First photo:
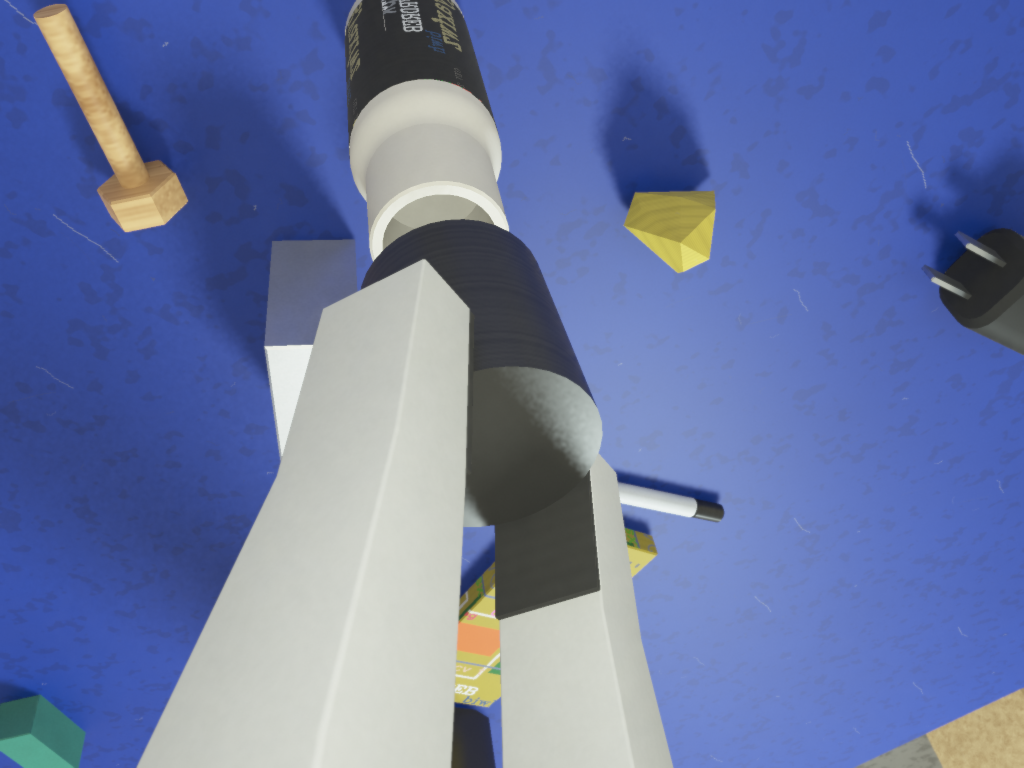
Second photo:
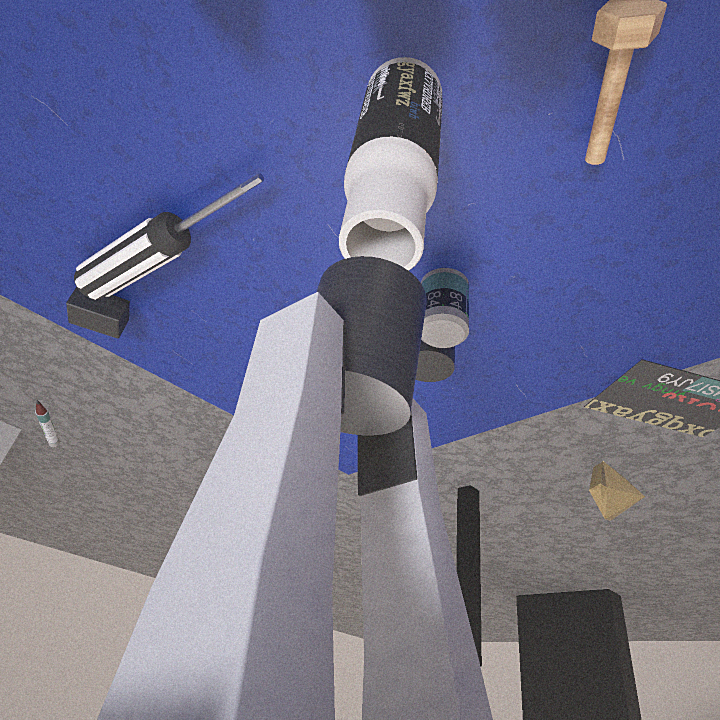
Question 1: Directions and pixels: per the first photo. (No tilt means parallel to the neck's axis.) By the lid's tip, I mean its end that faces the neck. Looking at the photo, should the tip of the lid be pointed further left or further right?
It should be pointed further right.
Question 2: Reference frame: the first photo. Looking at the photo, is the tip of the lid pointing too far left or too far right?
It's pointing too far left.
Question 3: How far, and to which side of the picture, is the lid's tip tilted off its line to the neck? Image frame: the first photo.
3° to the left
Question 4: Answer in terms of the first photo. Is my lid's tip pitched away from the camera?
Yes.
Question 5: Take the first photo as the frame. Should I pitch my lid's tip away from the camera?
No.
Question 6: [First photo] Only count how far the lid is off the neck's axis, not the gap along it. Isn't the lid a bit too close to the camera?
Yes
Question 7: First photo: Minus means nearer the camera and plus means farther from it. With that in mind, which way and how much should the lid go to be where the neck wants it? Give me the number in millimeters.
+2 mm
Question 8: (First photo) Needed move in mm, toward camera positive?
-2 mm
